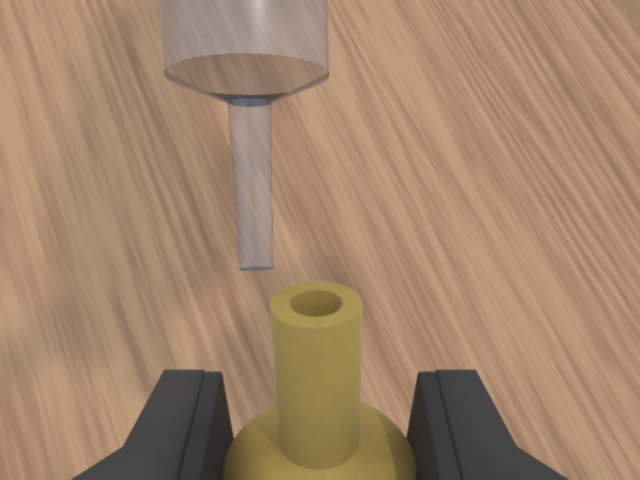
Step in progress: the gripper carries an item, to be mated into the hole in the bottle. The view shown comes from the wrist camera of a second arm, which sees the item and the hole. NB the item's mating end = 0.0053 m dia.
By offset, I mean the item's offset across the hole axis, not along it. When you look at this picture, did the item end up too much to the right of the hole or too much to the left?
left

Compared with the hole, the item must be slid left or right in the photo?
Right

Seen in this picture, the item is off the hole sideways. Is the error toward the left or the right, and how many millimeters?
Toward the left, 7.2 mm

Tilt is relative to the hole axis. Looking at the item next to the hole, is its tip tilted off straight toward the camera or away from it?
Its tip is tilted off toward the camera.

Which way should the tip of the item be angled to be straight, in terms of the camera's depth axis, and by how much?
Away from the camera, 17.5°

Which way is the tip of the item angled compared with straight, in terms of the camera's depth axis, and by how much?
Toward the camera, 17.5°

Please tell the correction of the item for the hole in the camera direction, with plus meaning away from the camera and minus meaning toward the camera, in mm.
-3.2 mm
